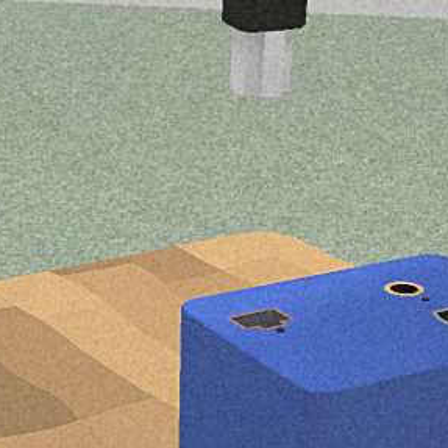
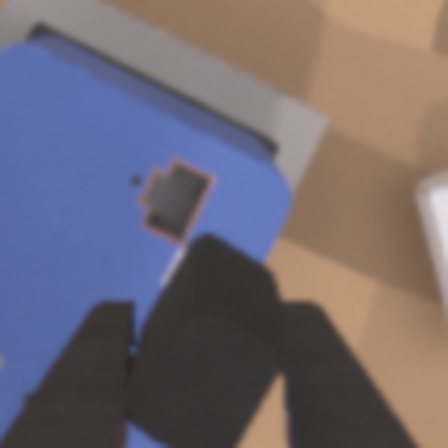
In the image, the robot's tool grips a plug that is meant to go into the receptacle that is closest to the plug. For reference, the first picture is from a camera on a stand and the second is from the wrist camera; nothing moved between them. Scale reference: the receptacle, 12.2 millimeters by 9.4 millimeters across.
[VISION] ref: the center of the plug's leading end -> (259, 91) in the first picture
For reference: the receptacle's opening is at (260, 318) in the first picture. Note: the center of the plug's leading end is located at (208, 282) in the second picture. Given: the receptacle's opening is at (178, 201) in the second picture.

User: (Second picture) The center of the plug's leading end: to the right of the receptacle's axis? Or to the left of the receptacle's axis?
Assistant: Right

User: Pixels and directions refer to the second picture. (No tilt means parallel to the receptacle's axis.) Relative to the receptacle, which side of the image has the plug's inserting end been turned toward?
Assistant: Right

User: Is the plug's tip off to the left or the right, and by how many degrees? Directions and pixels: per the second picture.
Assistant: The right, 2°

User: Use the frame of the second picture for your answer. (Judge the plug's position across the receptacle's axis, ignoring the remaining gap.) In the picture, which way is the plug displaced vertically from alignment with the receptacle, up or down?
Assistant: Down

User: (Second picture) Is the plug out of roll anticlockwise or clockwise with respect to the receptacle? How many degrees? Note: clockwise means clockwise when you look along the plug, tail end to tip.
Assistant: 4° clockwise
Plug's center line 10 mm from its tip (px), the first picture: (262, 47)
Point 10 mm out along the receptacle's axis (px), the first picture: (261, 278)
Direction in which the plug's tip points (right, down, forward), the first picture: [-0.03, 0.90, 0.44]
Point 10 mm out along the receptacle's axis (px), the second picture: (179, 211)
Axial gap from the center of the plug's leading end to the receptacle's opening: 53.4 mm
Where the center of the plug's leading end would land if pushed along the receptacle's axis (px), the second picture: (196, 211)
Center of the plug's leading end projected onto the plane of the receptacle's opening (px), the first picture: (251, 313)
